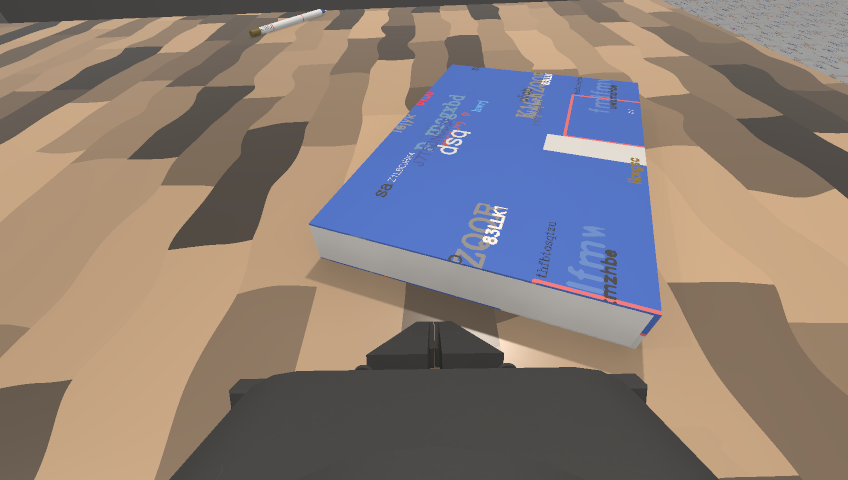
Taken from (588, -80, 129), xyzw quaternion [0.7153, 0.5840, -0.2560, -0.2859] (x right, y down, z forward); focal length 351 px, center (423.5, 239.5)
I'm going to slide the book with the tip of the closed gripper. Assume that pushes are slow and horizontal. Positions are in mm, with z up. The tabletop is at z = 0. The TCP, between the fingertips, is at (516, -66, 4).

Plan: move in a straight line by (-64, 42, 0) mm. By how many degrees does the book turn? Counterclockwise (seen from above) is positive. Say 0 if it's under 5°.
0
